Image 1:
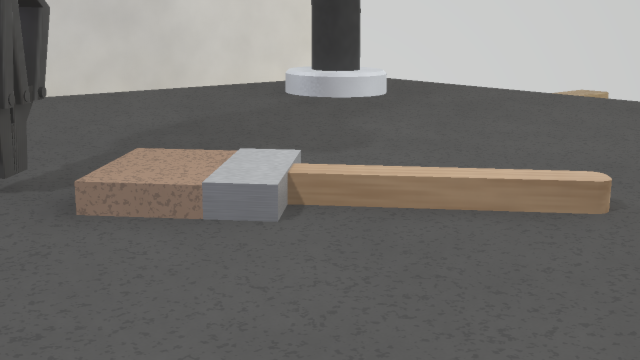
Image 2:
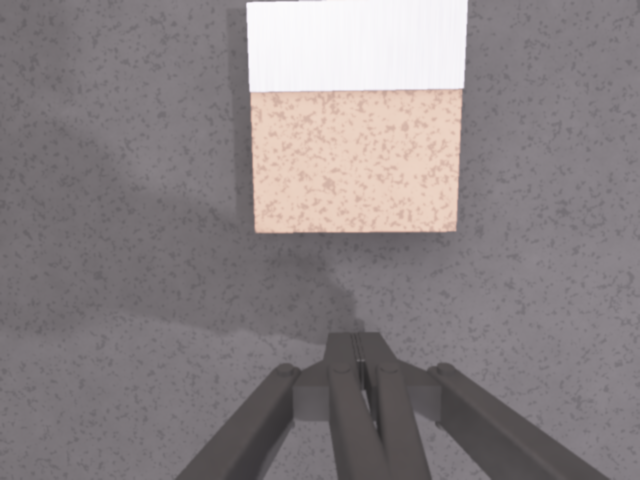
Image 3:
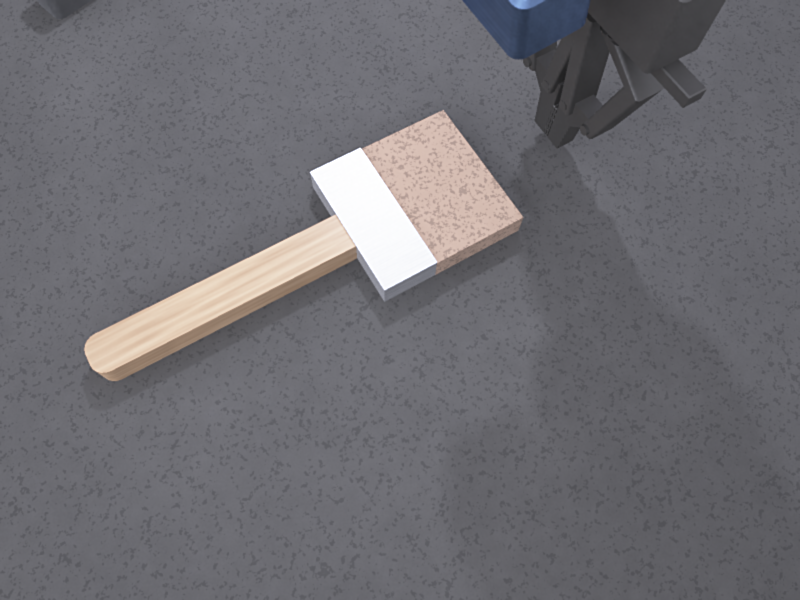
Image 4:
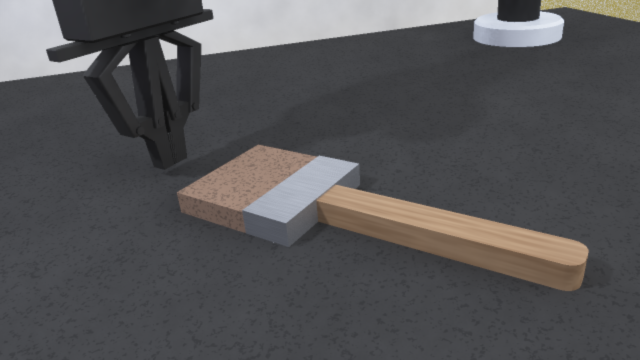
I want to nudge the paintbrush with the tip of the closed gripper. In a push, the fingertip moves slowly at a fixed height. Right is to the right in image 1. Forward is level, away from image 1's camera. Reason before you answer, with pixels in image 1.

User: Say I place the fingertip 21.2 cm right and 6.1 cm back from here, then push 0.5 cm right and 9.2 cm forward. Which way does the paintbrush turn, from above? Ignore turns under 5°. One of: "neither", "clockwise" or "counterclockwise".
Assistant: Center of mass: [282, 182]
Path: [598, 220] to [533, 164]
Looking along the push, its line passes 10.5 cm right of the center of mass.
Pushing on the right turns it counterclockwise.
Answer: counterclockwise
